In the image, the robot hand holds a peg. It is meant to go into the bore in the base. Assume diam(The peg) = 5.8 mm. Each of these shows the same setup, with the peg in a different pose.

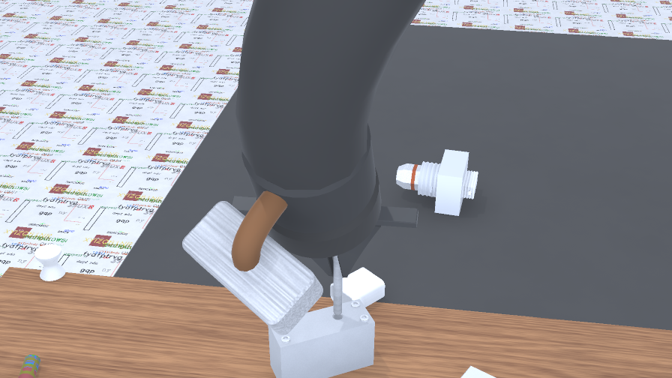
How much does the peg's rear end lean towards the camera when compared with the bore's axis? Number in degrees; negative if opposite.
0

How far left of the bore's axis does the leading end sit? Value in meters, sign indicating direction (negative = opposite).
0.0001

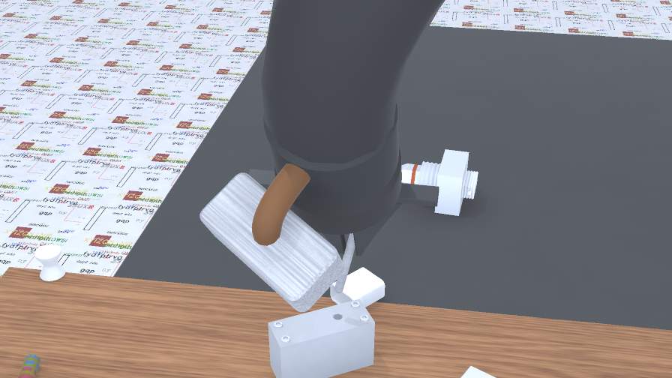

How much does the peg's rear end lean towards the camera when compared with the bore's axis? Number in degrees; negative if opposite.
2

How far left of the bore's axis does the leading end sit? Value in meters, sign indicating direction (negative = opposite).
-0.0001

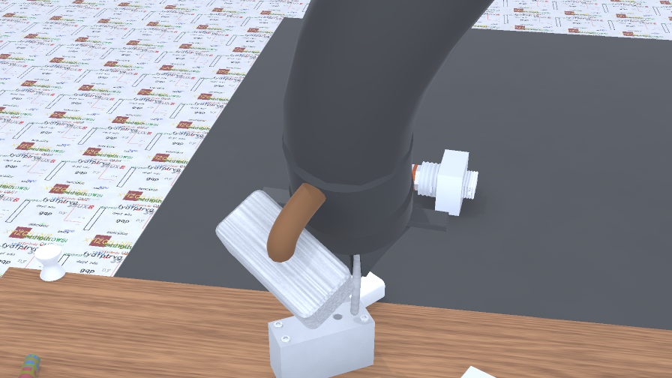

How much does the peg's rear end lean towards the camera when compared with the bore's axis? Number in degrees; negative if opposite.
-2

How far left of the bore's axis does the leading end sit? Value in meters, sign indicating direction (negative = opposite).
-0.0112

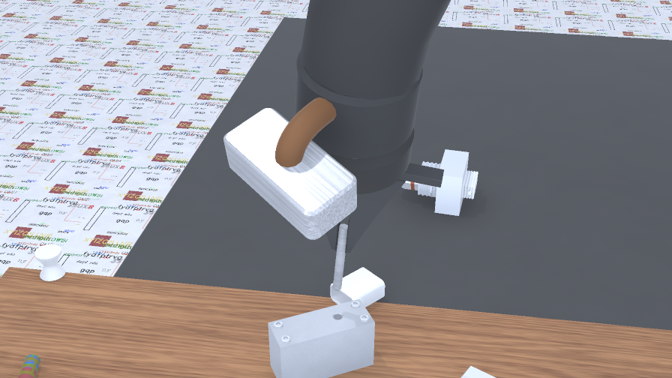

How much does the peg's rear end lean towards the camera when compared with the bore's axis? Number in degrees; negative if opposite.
1

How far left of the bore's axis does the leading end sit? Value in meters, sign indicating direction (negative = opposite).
0.0007

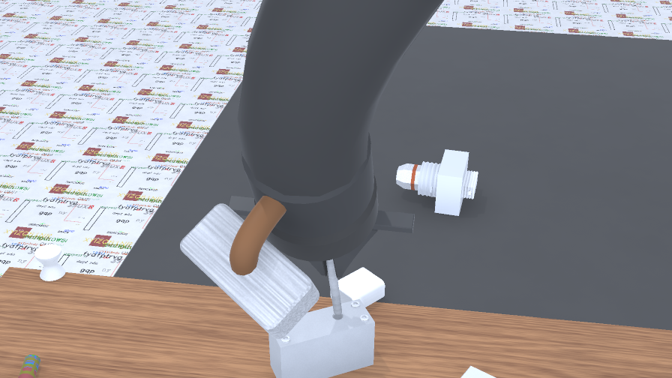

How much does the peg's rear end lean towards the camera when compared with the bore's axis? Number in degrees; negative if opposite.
-1

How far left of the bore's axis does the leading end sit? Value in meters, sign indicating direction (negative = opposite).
-0.0003
